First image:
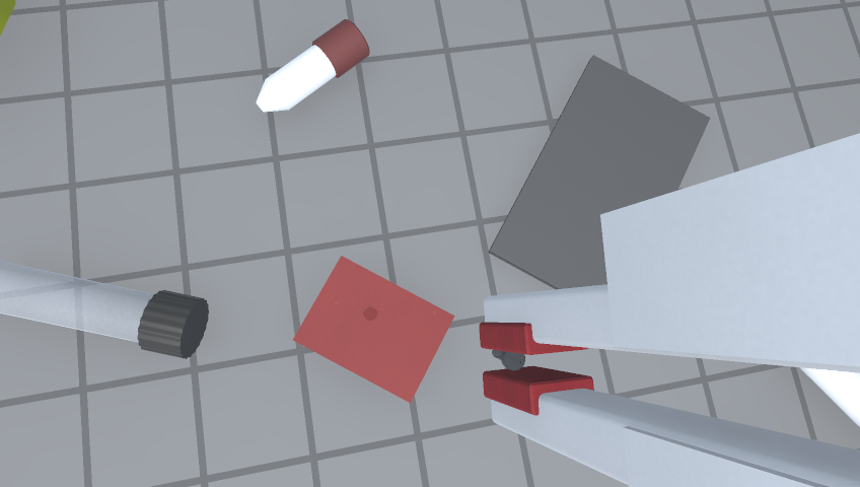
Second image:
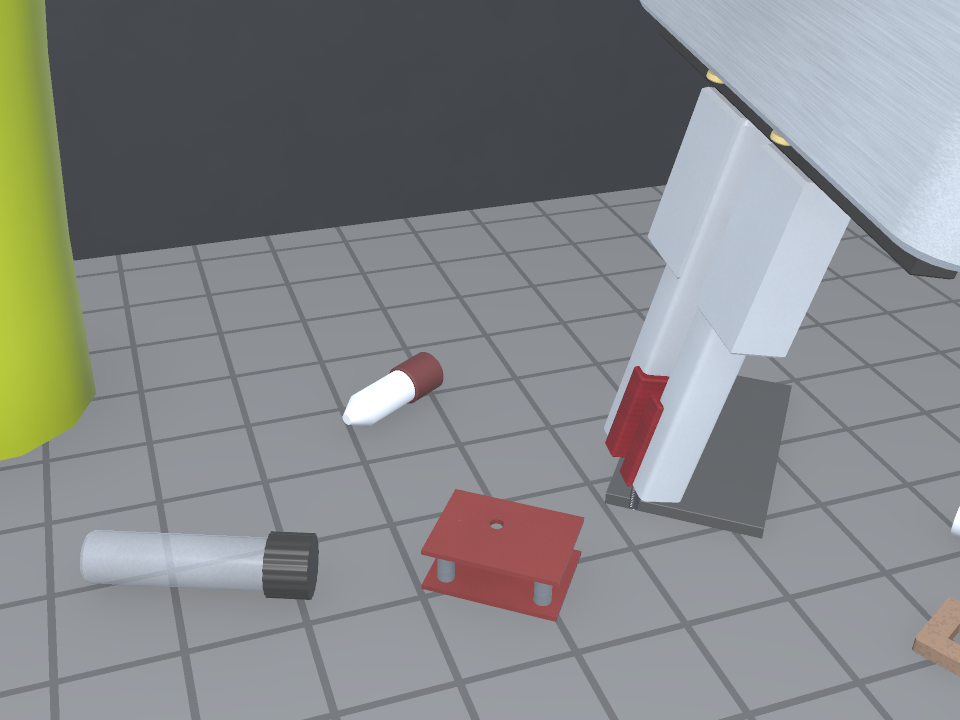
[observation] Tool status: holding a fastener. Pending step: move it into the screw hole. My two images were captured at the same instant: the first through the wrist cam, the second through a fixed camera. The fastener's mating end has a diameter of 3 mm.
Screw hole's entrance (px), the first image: (370, 313)
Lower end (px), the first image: (496, 352)
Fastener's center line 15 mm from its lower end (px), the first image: (509, 357)
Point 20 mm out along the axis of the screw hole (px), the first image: (367, 308)
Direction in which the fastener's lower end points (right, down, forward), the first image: [-0.10, 0.13, 0.99]
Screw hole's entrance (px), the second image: (496, 524)
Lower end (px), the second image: (633, 506)
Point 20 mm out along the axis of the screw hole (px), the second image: (498, 468)
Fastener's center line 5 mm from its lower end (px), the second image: (636, 493)
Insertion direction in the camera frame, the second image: [-0.02, 0.85, 0.53]
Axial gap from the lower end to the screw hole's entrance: 11.6 mm
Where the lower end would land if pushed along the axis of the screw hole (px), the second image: (630, 538)
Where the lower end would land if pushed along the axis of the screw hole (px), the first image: (489, 352)
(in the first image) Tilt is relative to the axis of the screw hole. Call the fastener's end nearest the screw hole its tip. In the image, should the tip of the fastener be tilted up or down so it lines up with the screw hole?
down
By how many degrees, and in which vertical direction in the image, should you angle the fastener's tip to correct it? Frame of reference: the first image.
4° down
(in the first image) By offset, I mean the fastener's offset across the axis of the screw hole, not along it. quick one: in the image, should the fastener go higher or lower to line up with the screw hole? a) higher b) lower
a
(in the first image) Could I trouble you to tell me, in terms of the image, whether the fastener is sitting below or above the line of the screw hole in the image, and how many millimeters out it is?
Below, 11.5 mm
